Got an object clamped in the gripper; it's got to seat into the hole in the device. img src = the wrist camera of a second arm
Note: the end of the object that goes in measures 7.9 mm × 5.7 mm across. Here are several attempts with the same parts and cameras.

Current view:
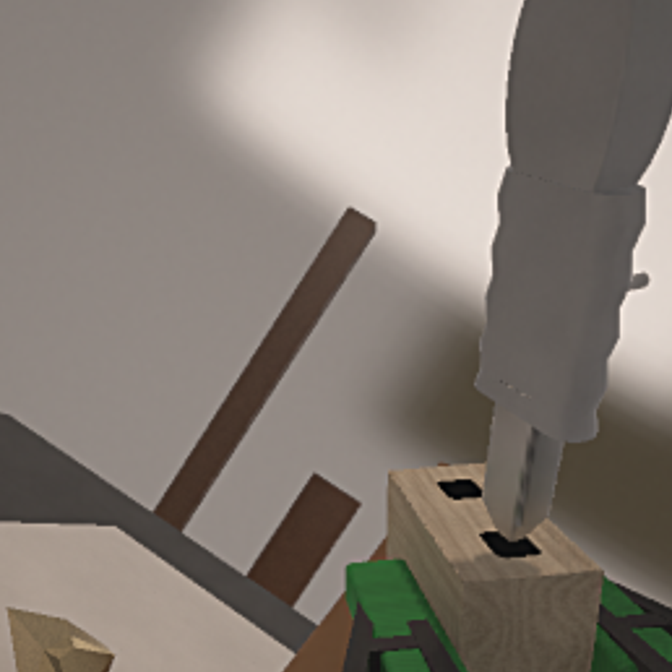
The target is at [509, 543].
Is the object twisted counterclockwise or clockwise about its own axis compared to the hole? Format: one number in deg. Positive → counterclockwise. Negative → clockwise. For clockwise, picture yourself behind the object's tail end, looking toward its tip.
17
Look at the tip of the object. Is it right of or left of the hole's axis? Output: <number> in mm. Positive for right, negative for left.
0
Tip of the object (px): [510, 532]
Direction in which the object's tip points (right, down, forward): [0.05, 0.82, 0.58]

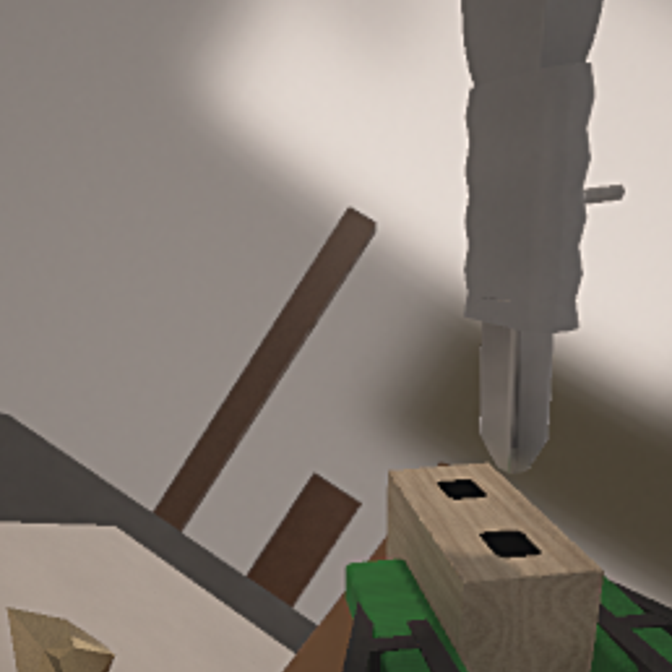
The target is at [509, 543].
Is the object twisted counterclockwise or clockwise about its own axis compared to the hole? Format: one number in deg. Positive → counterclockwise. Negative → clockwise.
12
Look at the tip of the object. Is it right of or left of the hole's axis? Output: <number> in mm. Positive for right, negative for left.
0
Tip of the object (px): [511, 468]
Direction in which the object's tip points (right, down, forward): [0.10, 0.91, 0.40]

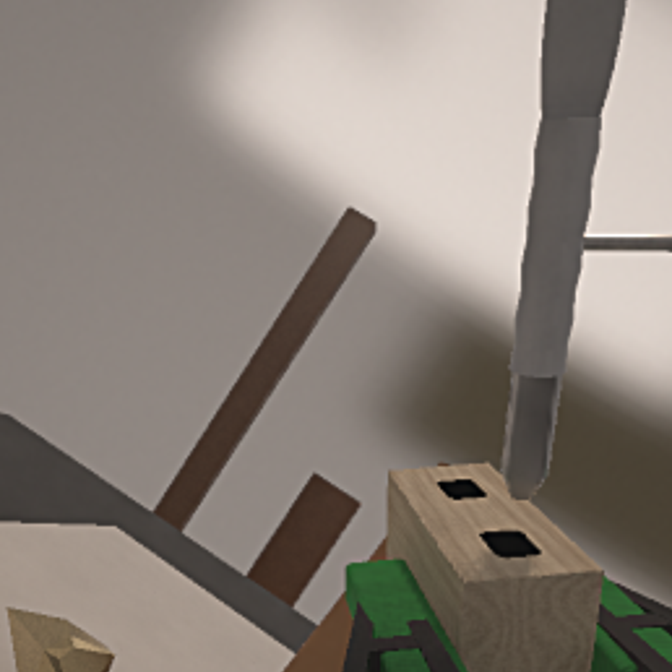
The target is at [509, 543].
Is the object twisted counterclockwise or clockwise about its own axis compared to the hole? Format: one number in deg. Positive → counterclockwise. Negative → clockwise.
-25
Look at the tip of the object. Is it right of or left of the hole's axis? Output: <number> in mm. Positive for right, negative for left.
1
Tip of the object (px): [521, 494]
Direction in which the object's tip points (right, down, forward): [0.04, 0.89, 0.46]

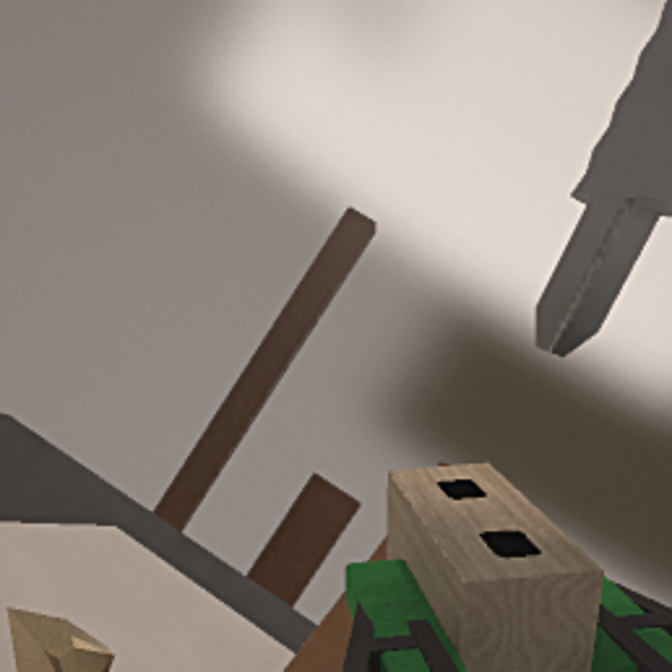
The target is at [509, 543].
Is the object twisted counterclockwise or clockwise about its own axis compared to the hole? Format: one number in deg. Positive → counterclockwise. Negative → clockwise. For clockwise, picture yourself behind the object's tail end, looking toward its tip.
9
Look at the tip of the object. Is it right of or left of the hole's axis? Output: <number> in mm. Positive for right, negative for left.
3
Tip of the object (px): [549, 352]
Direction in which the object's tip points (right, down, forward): [-0.37, 0.88, 0.31]

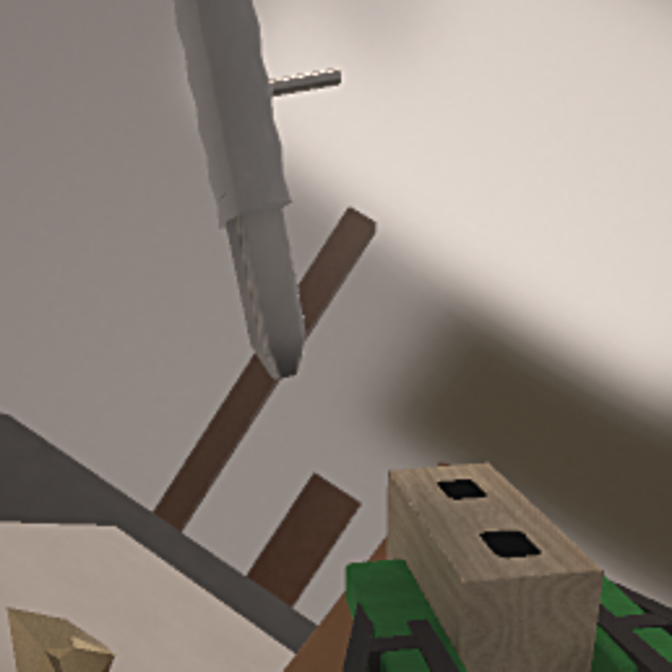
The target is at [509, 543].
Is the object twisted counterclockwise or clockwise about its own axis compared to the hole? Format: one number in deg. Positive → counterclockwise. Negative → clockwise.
9
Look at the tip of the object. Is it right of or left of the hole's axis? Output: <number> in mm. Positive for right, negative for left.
-29
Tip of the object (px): [284, 376]
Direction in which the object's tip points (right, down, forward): [0.21, 0.94, 0.27]

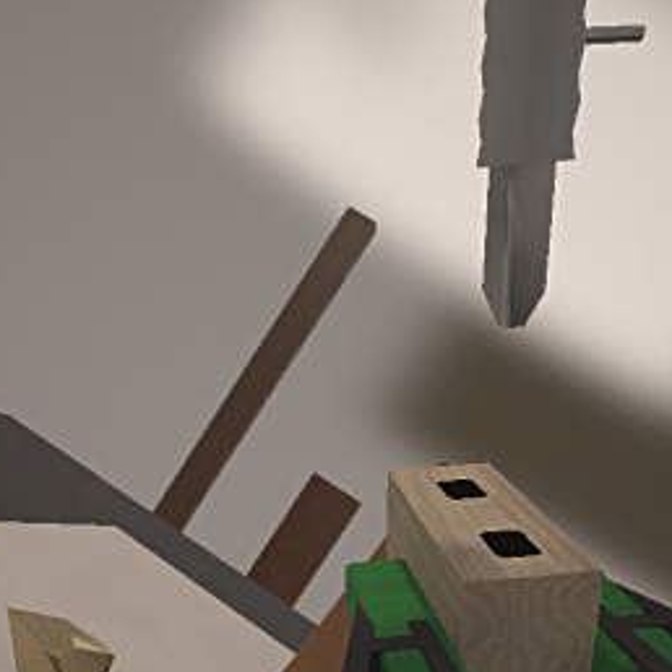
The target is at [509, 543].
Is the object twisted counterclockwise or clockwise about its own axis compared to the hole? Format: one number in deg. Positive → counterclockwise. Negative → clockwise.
2
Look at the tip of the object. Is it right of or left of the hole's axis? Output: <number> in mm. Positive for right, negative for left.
-2
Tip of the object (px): [510, 325]
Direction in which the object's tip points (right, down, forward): [0.06, 0.92, 0.39]

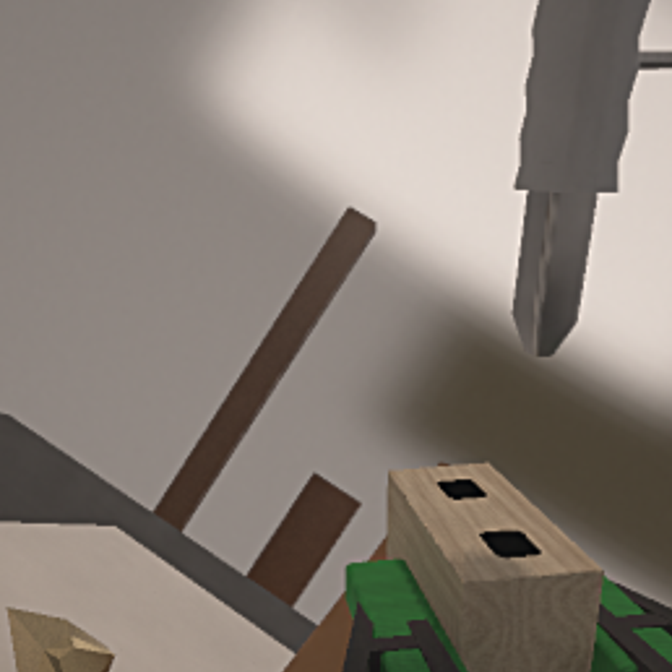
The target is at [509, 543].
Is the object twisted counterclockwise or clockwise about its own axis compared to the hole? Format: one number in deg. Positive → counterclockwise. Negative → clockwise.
0
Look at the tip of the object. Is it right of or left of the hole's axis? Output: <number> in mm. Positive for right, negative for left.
2
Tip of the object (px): [538, 353]
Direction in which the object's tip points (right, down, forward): [0.01, 0.91, 0.42]

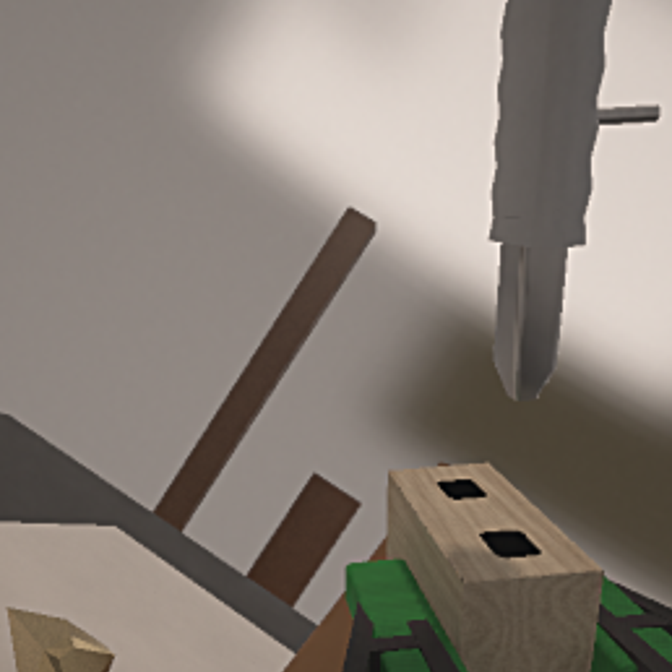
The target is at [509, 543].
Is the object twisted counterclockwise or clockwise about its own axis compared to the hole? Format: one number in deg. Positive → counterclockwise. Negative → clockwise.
0
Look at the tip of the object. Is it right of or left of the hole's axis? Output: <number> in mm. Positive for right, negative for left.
0
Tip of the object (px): [521, 397]
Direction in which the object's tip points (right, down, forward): [0.06, 0.92, 0.39]
